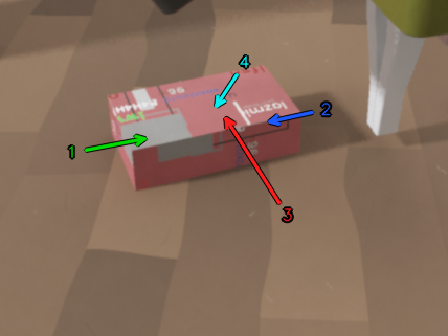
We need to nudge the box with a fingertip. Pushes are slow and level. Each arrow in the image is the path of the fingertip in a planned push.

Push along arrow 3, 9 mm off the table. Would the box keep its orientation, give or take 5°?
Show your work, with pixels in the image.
The push goes from (279, 202) to (226, 118).
In the image, it goes mostly up.
The center of mass is at (204, 123). Projected to the push's height, it's at (204, 128).
The push's line passes right of the center of mass.
Pushing up, right of the center of mass, turns it counterclockwise.
Answer: No
